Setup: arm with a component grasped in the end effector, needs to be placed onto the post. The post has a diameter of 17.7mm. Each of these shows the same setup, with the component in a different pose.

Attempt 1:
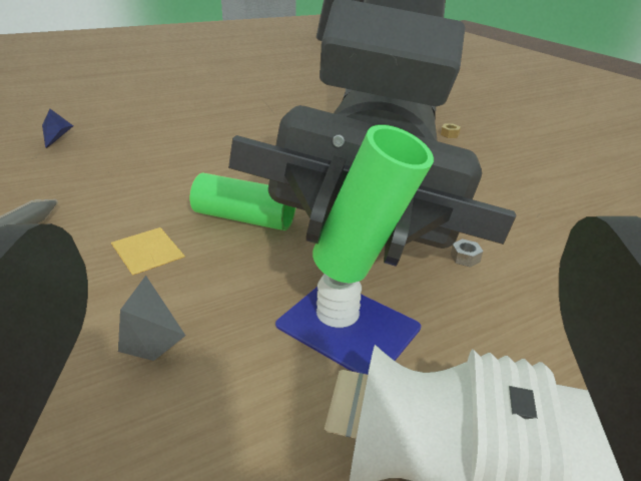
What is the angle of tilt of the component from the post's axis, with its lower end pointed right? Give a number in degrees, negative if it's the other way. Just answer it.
-18
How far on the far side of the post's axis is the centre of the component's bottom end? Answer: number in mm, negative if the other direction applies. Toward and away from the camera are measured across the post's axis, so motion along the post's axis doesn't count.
-6
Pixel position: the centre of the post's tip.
(340, 278)
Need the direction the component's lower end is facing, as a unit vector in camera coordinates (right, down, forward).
[-0.32, 0.70, 0.63]
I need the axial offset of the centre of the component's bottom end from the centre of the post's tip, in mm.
13 mm

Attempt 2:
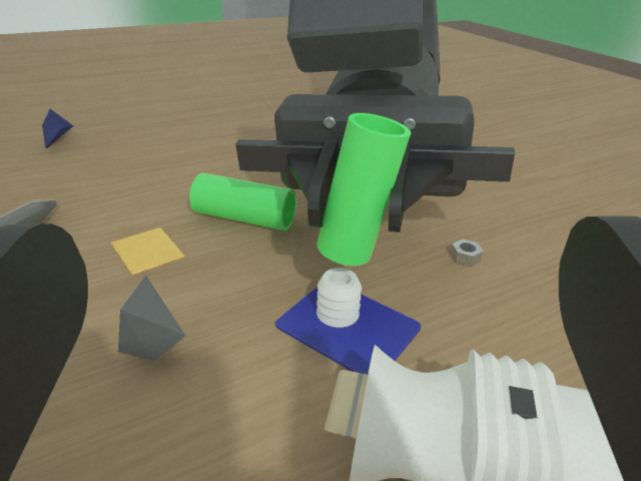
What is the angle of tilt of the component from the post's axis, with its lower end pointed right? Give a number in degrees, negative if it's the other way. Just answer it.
-10
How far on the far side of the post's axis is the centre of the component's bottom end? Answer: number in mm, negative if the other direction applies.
6
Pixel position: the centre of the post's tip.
(340, 278)
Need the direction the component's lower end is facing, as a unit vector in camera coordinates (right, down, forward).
[-0.21, 0.84, 0.49]
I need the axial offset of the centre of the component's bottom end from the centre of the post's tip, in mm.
10 mm

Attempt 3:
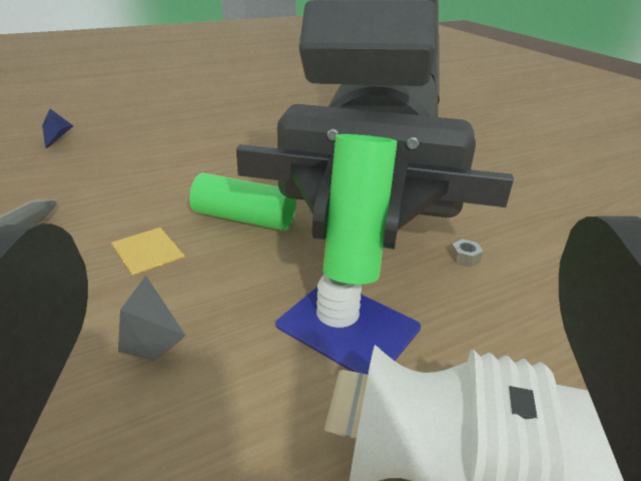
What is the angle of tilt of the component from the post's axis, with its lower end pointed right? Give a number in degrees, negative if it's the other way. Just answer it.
-2
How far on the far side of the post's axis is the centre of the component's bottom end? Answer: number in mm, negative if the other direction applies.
-2
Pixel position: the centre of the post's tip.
(340, 278)
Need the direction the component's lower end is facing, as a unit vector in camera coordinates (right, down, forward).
[-0.09, 0.95, 0.29]
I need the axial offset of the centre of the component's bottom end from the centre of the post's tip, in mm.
4 mm

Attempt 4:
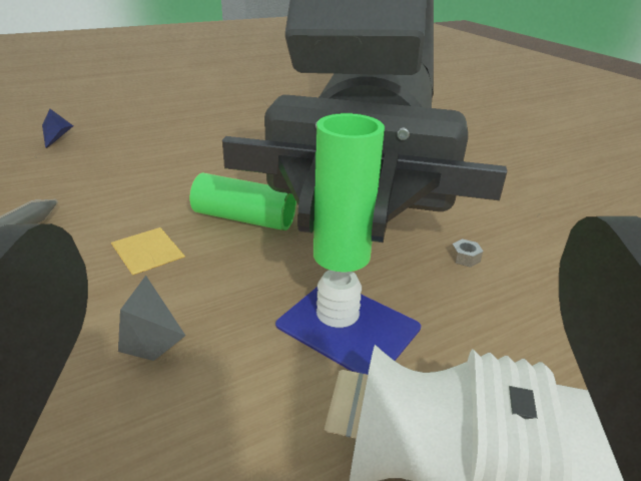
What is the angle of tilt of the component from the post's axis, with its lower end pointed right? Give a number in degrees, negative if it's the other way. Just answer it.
0
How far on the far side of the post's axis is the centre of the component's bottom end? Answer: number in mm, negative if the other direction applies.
0
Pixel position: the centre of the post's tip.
(340, 278)
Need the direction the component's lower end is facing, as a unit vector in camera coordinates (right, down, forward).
[-0.03, 0.84, 0.54]
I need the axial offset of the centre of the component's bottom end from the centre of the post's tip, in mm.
11 mm

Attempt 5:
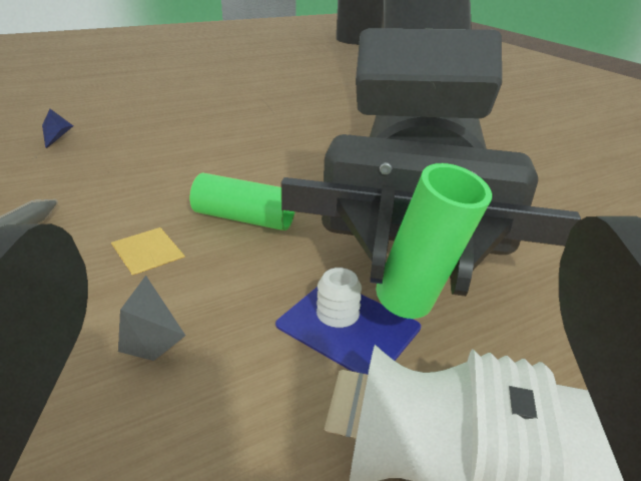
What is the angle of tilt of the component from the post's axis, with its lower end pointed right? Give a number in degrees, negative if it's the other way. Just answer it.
-11
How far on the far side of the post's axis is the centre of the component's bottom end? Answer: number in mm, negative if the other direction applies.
-9
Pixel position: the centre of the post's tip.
(340, 278)
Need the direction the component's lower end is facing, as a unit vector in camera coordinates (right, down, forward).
[-0.19, 0.73, 0.66]
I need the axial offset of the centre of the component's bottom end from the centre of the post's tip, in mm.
3 mm

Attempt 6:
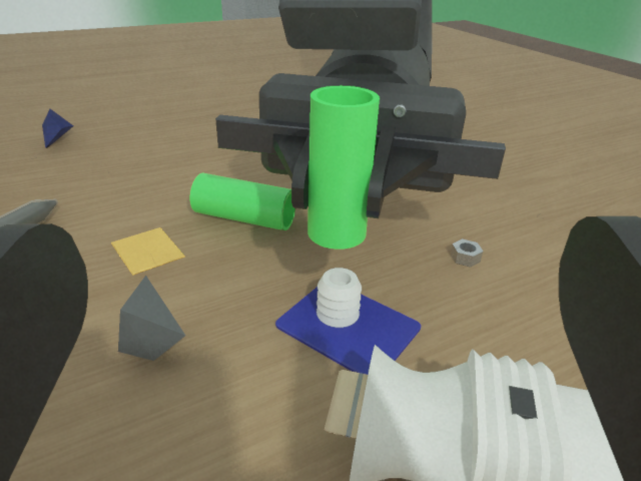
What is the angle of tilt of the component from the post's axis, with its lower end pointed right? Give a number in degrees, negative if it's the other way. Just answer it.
0
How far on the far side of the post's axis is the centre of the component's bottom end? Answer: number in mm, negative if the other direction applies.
1
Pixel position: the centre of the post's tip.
(340, 278)
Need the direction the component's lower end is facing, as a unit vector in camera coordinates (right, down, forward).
[-0.03, 0.84, 0.54]
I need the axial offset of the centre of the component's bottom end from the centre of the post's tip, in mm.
20 mm

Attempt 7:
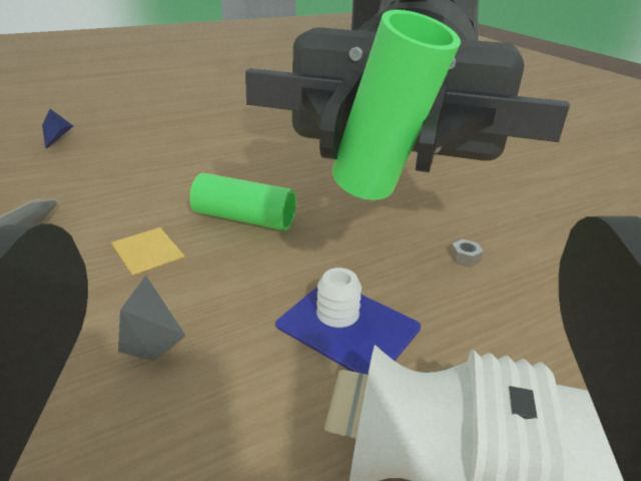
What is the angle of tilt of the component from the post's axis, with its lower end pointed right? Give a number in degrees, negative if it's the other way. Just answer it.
-13
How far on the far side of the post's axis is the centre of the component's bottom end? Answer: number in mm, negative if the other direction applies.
-3
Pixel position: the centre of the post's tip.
(340, 278)
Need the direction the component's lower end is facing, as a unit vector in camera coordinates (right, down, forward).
[-0.24, 0.69, 0.69]
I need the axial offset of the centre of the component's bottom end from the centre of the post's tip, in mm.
46 mm

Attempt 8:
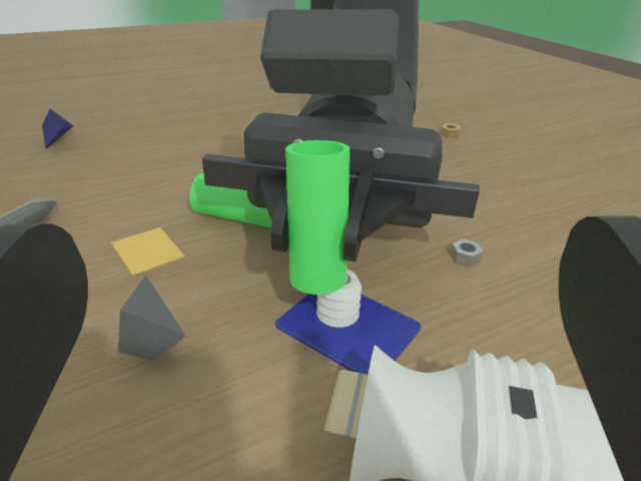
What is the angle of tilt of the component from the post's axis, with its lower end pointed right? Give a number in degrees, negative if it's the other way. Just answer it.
2
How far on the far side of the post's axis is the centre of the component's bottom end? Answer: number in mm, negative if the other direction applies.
-4
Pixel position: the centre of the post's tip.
(340, 278)
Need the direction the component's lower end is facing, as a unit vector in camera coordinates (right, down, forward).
[0.00, 0.91, 0.42]
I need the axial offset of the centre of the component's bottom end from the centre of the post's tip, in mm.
2 mm
